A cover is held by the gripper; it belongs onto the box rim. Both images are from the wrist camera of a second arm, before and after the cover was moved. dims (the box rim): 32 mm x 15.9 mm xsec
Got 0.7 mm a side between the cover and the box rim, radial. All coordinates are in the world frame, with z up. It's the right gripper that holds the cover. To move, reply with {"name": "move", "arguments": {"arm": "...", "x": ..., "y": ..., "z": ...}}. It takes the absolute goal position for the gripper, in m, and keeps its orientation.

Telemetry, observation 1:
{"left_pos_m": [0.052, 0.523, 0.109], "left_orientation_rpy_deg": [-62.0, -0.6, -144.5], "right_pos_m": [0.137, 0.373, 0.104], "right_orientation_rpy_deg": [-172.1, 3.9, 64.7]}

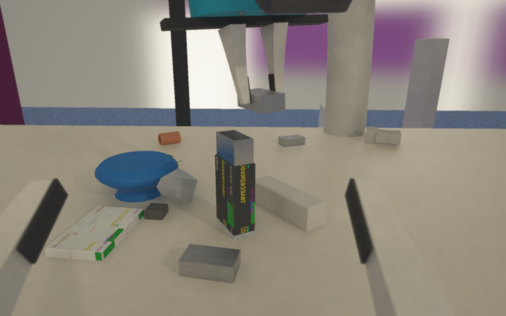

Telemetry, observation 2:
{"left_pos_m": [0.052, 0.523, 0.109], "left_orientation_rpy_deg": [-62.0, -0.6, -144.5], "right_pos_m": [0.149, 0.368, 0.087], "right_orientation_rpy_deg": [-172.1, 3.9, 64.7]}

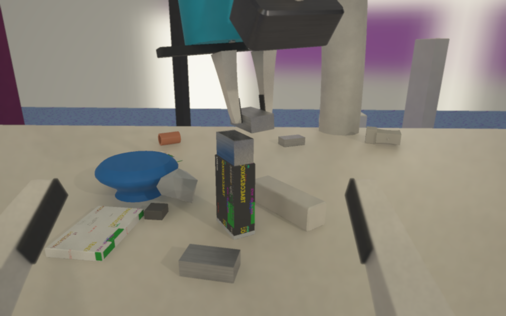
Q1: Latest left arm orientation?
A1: [-62.0, -0.6, -144.5]
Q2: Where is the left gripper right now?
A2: [0.052, 0.523, 0.109]
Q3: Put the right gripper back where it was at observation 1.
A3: {"name": "move", "arguments": {"arm": "right", "x": 0.137, "y": 0.373, "z": 0.104}}
